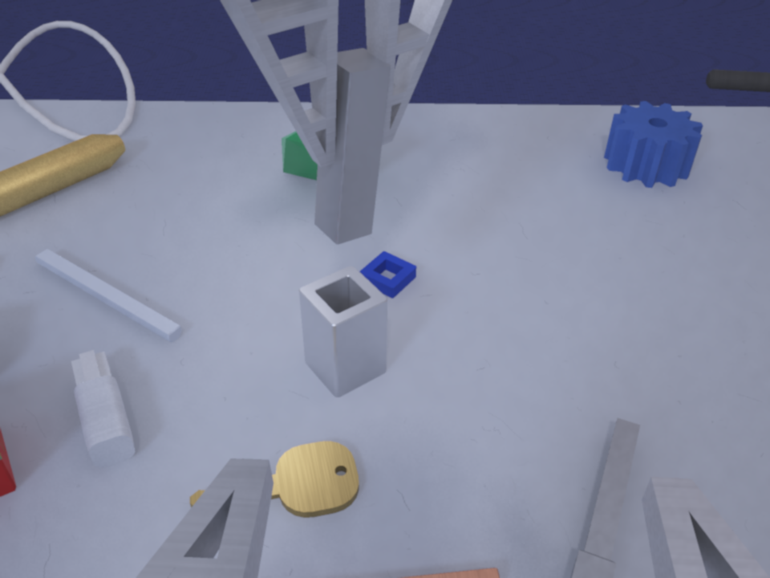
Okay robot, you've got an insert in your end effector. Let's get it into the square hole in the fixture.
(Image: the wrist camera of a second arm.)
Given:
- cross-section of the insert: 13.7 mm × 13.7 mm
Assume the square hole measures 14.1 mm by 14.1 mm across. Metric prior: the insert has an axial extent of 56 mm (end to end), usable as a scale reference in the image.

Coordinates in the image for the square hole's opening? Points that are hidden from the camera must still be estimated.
[342, 293]

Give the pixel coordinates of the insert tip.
[343, 228]

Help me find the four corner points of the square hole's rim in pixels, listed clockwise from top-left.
[314, 290], [348, 275], [371, 297], [336, 313]

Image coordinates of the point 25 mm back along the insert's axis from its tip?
[349, 158]

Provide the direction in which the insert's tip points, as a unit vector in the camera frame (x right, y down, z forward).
[-0.10, 0.79, 0.61]

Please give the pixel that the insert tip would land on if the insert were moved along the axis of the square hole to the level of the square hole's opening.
[345, 293]

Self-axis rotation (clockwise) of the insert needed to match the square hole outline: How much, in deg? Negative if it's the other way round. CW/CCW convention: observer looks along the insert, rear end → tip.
0

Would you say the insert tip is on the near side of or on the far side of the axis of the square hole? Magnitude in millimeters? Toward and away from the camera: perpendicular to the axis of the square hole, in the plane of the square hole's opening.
0.4 mm to the far side

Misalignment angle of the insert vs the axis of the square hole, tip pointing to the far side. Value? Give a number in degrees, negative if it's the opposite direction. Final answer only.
-4

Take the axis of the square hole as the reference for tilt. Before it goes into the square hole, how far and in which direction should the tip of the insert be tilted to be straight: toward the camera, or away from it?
4° away from the camera

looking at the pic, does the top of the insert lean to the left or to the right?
right

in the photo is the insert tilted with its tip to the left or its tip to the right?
left
